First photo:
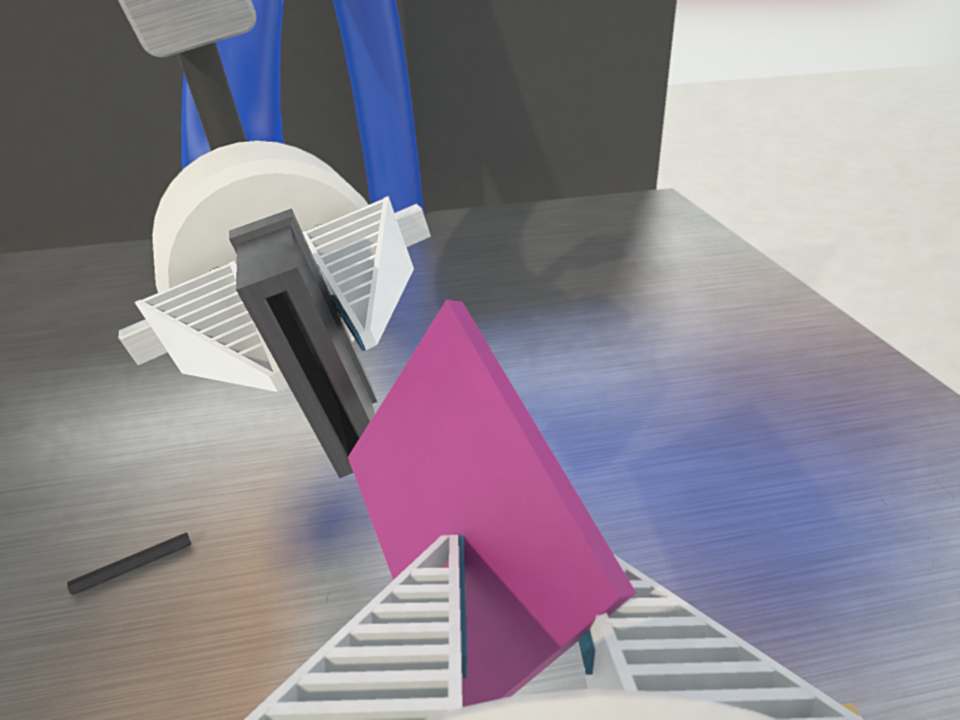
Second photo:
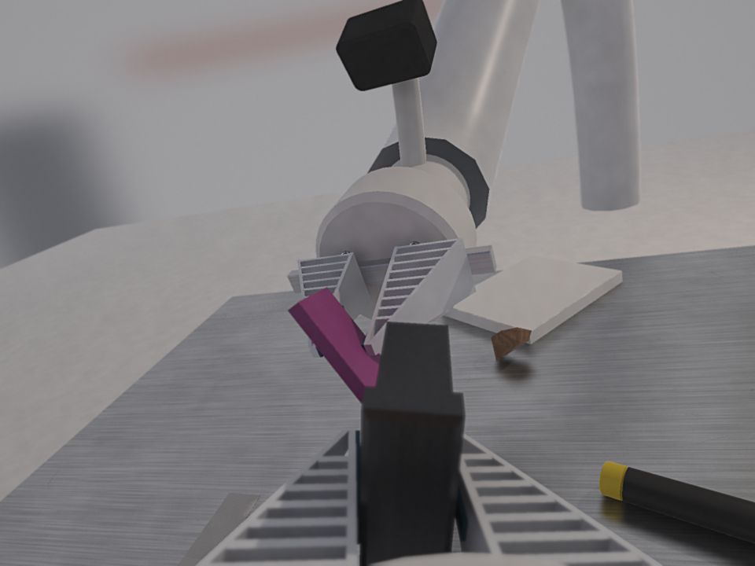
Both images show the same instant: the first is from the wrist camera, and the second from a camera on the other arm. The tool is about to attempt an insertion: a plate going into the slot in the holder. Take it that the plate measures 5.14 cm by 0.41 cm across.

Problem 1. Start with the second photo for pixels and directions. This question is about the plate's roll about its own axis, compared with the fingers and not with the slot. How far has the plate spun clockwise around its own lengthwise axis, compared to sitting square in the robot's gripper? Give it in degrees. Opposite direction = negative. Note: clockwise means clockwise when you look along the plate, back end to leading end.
+31

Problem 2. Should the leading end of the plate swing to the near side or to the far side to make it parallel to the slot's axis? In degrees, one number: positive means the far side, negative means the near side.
+19

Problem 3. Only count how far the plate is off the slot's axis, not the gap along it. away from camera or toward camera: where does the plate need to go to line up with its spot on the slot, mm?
away from camera, 1 mm

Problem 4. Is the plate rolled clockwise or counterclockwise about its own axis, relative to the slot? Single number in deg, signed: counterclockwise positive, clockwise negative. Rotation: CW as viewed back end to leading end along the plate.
-40

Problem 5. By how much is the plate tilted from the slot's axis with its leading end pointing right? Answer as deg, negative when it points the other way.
+1

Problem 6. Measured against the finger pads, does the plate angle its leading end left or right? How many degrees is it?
Right, 23 deg

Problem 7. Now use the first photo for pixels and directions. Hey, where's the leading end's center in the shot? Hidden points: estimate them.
(400, 385)

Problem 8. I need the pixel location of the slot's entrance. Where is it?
(320, 384)

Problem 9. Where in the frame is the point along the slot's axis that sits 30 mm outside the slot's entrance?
(334, 462)

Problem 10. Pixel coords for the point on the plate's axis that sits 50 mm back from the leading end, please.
(495, 590)

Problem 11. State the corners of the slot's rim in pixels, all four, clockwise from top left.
(265, 299), (285, 292), (366, 453), (349, 460)

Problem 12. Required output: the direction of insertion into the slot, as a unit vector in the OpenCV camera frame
[-0.30, -0.50, 0.81]

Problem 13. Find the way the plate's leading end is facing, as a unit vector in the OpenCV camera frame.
[-0.42, -0.71, 0.57]

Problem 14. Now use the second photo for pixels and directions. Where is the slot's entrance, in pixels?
(411, 432)

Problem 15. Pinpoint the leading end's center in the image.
(349, 377)

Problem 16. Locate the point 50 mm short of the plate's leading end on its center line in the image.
(359, 345)

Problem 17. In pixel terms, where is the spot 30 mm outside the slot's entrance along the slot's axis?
(414, 368)

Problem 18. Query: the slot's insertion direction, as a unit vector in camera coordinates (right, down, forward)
[-0.09, 0.37, -0.93]

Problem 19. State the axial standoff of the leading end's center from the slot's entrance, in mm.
18 mm

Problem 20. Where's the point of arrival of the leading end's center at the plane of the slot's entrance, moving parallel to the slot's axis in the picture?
(338, 416)

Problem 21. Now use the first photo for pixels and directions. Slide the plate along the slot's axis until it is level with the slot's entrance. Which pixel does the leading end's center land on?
(386, 346)

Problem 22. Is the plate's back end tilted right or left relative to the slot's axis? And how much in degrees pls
Right, 6 deg
